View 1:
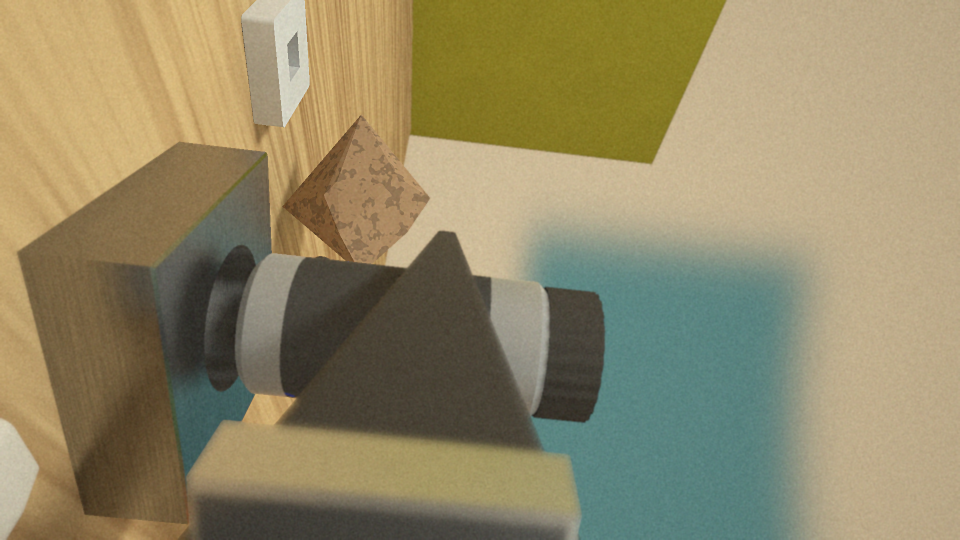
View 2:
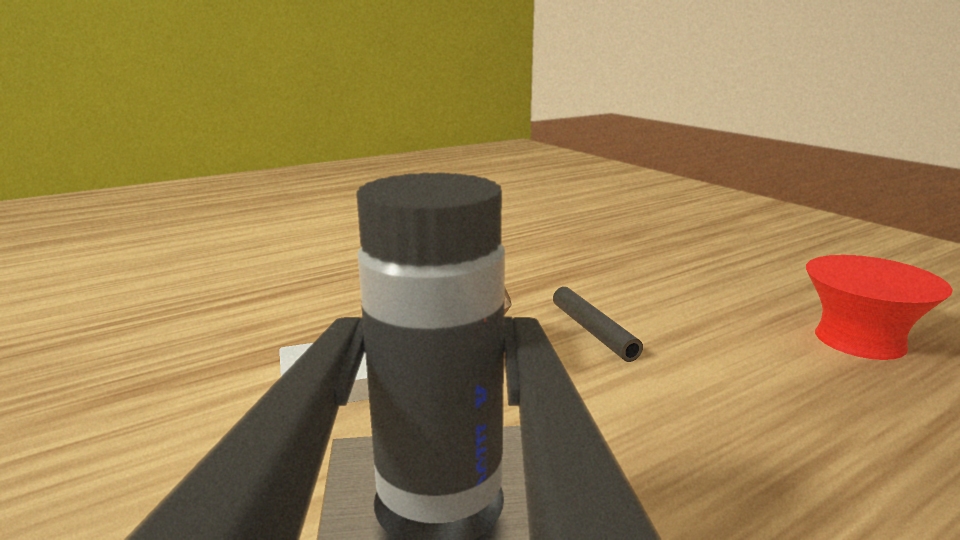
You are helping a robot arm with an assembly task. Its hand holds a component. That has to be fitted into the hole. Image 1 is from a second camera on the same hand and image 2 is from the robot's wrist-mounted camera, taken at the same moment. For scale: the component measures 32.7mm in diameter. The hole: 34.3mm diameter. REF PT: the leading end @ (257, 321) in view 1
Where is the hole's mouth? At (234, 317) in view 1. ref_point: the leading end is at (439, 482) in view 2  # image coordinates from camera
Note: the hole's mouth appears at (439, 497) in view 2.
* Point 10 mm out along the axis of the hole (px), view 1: (277, 322)
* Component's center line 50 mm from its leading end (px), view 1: (470, 344)
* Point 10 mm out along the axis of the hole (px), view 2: (438, 467)
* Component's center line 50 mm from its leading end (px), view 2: (433, 308)
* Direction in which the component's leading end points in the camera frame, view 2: [0.00, 0.93, 0.37]
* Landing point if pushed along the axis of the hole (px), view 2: (440, 499)
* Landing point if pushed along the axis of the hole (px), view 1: (233, 319)
